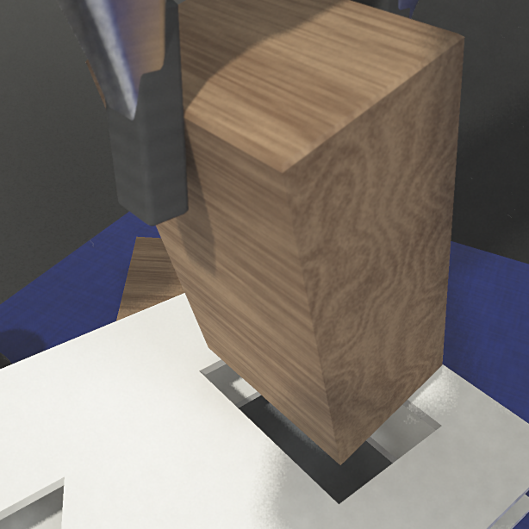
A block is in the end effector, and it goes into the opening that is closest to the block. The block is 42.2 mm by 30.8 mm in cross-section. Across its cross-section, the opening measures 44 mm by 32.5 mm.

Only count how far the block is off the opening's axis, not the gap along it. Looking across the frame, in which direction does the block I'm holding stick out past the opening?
To the left.
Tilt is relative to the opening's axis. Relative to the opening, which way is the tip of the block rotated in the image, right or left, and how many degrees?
Right, 12 degrees
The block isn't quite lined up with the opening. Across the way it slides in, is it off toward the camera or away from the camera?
away
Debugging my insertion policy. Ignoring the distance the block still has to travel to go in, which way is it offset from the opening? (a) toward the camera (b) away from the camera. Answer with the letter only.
b
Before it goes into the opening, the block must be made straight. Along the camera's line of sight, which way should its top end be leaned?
Away from the camera
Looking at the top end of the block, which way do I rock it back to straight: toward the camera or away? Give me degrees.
Away from the camera, 16°
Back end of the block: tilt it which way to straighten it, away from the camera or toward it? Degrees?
Away from the camera, 16°
